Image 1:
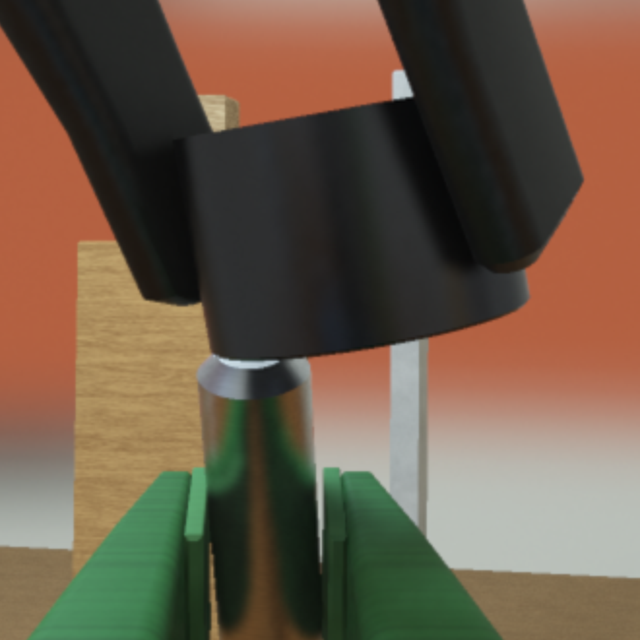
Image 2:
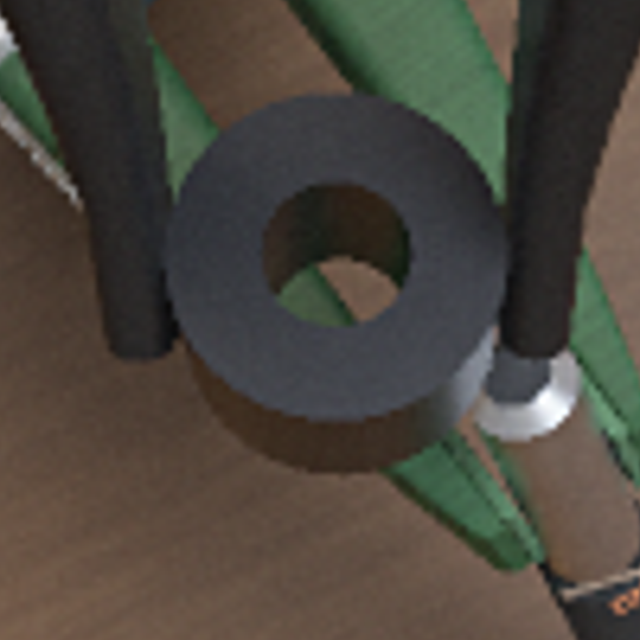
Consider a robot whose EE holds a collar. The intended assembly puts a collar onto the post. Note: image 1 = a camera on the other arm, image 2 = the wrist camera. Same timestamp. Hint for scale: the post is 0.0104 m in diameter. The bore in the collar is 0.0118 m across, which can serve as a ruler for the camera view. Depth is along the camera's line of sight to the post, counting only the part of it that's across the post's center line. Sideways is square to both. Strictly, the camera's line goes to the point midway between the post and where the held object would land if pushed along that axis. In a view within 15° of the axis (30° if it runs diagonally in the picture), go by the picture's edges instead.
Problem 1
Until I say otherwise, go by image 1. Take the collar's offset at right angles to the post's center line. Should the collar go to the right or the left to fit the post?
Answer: It should go to the left.
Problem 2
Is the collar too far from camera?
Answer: No
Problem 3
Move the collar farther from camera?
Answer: Yes
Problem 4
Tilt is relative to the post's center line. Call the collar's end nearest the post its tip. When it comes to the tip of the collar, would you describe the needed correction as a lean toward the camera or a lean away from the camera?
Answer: Away
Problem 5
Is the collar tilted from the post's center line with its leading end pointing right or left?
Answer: Right
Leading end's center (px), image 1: (369, 325)
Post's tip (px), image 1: (252, 351)
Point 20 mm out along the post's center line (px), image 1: (238, 145)
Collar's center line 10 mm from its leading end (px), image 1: (348, 206)
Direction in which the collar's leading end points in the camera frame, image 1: [0.18, 0.98, 0.02]
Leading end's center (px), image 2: (339, 325)
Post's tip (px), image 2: (516, 374)
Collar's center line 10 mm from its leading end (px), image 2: (337, 287)
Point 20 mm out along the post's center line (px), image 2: (459, 253)
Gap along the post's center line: 7.1 mm
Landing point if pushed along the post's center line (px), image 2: (363, 364)
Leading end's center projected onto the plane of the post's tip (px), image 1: (372, 400)
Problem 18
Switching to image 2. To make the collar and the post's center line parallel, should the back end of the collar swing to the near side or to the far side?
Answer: Far side
